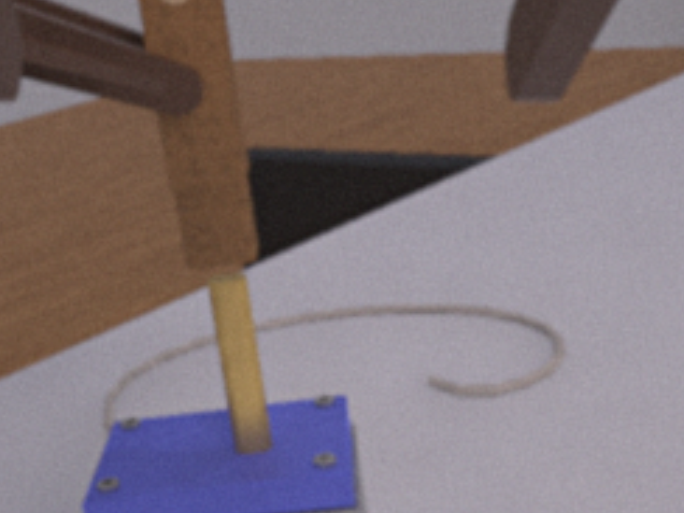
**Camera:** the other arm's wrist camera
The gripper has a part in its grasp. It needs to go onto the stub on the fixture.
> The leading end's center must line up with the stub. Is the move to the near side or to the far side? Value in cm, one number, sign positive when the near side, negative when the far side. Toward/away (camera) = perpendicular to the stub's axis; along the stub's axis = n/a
0.0

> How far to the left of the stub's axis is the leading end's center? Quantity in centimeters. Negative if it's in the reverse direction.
0.0
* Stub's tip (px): (226, 278)
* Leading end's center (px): (223, 258)
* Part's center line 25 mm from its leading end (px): (206, 151)
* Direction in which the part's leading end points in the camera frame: [0.14, 0.96, 0.25]
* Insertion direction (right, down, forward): [0.14, 0.96, 0.25]
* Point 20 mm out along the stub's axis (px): (213, 193)
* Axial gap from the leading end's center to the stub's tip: 0.5 cm
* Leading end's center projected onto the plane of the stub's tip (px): (226, 278)
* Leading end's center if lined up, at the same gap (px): (223, 258)
